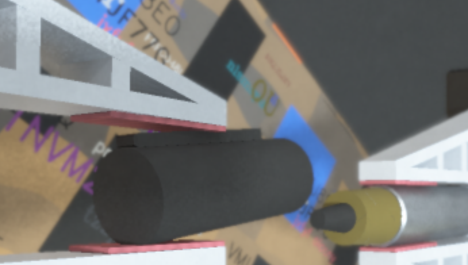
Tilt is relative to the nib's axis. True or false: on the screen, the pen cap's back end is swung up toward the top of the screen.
False

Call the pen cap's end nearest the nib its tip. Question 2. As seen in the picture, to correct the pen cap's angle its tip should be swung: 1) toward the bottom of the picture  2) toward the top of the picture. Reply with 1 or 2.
1

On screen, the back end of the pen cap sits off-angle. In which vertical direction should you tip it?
Up

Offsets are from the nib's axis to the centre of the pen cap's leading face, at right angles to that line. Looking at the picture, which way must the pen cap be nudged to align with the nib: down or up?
Down

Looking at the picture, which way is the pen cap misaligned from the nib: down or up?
Up

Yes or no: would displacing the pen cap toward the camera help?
Yes

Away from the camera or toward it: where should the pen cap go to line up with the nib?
Toward it

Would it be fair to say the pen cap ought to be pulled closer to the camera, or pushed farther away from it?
pulled
